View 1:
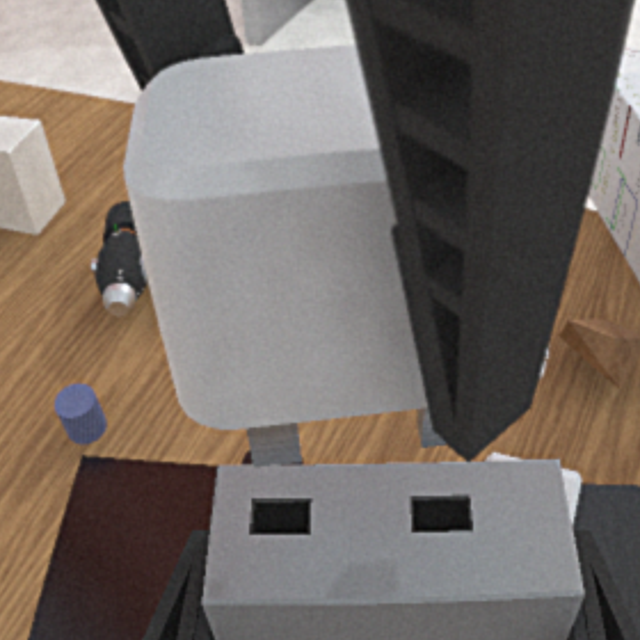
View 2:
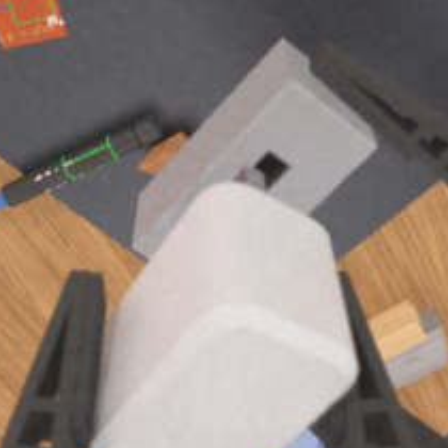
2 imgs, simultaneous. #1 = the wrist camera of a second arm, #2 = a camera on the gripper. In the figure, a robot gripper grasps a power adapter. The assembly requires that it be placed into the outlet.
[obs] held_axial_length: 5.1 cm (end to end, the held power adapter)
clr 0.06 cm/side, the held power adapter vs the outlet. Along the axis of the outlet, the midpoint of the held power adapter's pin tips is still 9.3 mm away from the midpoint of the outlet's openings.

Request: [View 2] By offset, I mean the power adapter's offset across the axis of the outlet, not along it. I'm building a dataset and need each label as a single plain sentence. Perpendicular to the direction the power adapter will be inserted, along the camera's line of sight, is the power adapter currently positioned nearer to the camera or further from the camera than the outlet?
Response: It is positioned nearer to the camera.

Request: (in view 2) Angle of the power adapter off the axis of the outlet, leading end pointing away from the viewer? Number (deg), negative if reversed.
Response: 0

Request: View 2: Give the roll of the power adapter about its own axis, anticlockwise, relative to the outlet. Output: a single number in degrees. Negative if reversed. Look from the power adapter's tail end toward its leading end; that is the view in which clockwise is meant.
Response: 7

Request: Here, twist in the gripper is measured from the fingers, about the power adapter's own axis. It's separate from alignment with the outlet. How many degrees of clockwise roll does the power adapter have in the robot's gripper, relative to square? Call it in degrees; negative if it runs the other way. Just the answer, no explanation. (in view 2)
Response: 32

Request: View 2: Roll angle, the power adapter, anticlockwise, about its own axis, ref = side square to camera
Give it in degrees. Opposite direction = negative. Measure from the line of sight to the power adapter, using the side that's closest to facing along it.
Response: -33
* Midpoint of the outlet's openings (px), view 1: [360, 515]
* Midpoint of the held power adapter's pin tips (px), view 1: [360, 445]
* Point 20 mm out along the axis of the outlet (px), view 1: [357, 420]
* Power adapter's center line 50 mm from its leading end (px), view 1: [349, 102]
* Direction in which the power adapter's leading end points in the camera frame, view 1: [0.00, 0.69, 0.72]
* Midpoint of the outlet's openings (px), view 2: [230, 209]
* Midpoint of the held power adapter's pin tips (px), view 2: [212, 222]
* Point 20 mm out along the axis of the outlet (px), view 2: [232, 270]
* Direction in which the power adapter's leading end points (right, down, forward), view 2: [-0.01, -0.46, 0.89]
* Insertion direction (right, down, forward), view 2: [-0.01, -0.46, 0.89]
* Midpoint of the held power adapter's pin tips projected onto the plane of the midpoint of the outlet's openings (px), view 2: [212, 196]
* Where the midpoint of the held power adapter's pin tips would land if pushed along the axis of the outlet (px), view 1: [361, 487]
